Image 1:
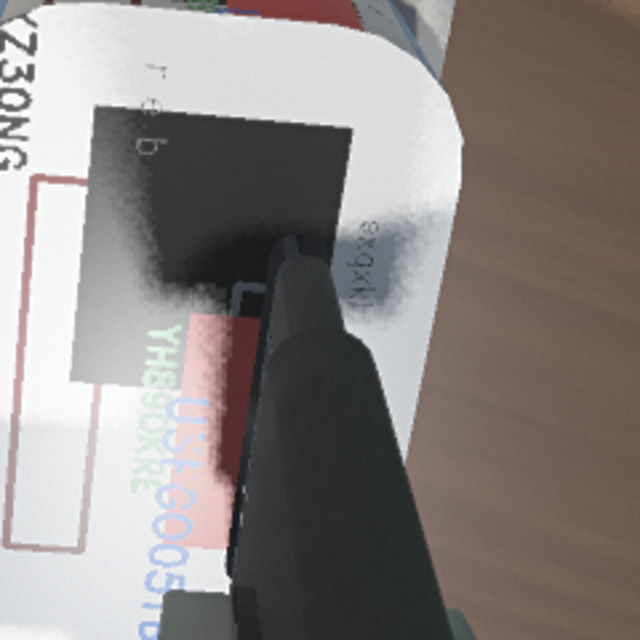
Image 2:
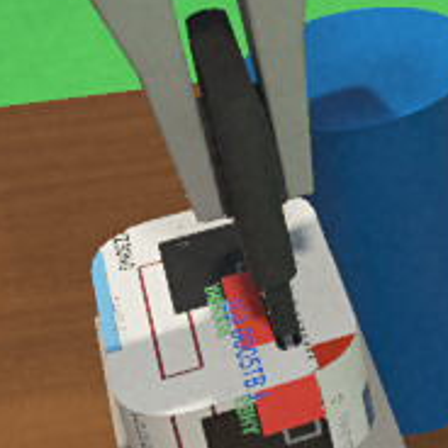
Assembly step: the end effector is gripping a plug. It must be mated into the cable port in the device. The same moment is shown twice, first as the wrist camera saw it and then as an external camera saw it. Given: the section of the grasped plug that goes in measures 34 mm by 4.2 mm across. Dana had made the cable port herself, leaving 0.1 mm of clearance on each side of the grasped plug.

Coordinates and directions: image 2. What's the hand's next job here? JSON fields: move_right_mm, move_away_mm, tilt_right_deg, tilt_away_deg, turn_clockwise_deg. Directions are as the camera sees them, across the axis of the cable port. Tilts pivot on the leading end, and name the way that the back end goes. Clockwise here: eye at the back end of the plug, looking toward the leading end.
{"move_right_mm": -0.1, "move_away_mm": 0.0, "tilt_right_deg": 0, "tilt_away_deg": 0, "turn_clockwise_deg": 0}
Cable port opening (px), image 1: [273, 418]
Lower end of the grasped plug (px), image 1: [277, 439]
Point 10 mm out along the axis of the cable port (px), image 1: [285, 504]
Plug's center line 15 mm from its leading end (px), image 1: [298, 585]
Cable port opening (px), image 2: [273, 294]
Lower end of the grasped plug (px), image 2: [271, 281]
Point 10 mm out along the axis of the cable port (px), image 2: [262, 247]
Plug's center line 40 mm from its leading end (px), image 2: [226, 86]
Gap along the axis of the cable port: 3 mm
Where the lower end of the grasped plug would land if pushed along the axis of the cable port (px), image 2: [274, 293]
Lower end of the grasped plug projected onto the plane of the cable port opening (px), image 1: [274, 419]
